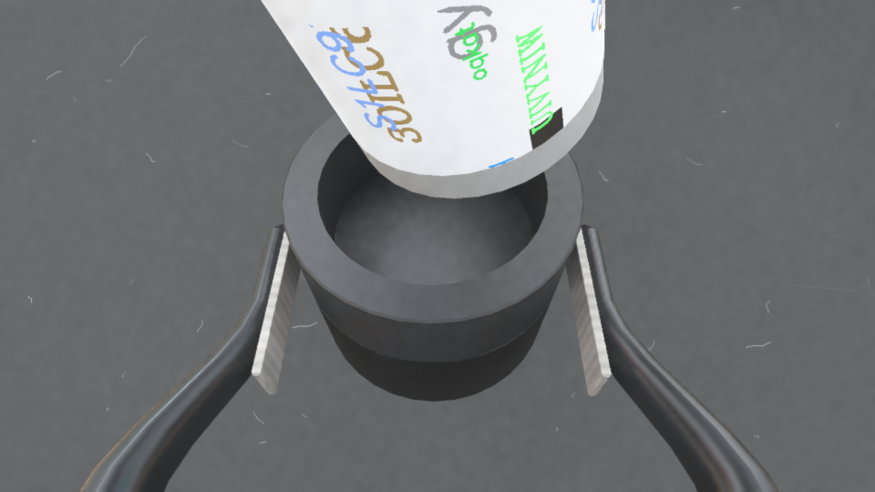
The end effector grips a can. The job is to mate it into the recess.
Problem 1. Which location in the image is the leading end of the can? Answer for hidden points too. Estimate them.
(475, 101)
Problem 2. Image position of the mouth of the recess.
(432, 183)
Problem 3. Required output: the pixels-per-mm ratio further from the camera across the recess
4.2
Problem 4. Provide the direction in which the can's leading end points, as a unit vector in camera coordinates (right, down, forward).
[0.27, 0.43, 0.86]
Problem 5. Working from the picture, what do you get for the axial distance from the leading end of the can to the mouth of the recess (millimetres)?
21.9
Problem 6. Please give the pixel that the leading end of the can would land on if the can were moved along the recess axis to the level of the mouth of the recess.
(468, 195)
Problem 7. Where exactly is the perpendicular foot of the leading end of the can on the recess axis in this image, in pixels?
(430, 88)
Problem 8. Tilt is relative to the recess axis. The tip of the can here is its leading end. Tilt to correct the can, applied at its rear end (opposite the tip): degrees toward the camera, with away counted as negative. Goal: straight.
-6°
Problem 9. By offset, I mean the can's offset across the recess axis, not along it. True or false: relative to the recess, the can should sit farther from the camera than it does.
True
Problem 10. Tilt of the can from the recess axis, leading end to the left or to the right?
Right
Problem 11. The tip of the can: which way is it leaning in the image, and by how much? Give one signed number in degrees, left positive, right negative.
-15°
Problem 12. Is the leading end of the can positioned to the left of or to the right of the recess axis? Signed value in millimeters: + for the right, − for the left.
6.6
